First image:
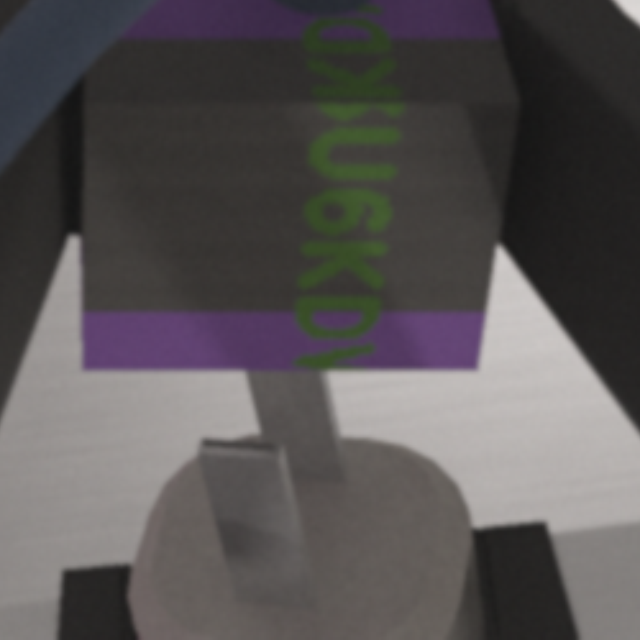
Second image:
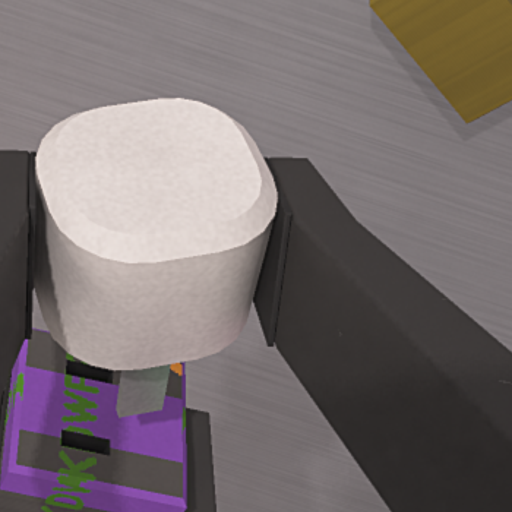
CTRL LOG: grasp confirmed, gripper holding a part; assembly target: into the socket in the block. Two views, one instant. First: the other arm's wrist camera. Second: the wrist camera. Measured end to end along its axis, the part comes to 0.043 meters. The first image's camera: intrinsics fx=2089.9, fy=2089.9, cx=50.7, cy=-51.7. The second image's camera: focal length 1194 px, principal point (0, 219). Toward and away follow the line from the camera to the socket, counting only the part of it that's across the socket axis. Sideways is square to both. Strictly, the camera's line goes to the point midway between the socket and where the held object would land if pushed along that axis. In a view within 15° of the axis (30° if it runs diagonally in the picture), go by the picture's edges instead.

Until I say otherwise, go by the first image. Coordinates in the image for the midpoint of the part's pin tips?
(257, 381)

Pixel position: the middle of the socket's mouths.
(296, 251)

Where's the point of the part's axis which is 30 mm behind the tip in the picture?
(316, 629)

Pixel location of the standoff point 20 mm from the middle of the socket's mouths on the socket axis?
(279, 441)

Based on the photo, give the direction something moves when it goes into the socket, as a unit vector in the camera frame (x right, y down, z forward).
[0.00, -0.83, -0.55]

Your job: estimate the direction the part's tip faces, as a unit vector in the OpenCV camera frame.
[-0.22, -0.81, -0.54]

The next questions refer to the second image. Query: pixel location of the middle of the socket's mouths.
(87, 406)

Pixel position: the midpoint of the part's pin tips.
(126, 374)

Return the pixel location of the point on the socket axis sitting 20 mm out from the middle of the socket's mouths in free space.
(127, 332)

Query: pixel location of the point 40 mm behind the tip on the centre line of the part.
(154, 182)

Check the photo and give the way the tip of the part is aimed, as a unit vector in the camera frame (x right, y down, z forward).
[0.00, 0.67, 0.74]

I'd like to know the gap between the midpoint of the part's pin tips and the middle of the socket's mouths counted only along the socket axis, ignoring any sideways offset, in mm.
12.1 mm

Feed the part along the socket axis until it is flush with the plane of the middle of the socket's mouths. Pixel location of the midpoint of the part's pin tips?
(102, 416)

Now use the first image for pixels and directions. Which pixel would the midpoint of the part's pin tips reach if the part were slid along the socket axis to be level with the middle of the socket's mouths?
(266, 263)

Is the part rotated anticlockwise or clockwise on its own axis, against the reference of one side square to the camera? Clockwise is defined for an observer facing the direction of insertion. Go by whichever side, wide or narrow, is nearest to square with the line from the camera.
anticlockwise

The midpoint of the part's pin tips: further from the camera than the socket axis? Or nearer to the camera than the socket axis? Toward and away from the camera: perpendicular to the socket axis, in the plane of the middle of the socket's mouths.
nearer

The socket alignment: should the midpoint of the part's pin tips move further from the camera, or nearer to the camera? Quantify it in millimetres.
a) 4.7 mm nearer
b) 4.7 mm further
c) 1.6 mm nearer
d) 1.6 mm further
d

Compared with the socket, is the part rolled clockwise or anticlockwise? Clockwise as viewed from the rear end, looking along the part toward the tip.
anticlockwise

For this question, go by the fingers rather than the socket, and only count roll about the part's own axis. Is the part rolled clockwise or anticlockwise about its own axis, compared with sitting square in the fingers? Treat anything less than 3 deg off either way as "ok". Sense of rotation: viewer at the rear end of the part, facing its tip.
anticlockwise

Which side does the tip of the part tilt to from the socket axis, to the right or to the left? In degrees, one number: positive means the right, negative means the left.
-12.6

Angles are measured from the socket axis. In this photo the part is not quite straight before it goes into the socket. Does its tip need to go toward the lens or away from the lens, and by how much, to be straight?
Away from the lens, 2.2°
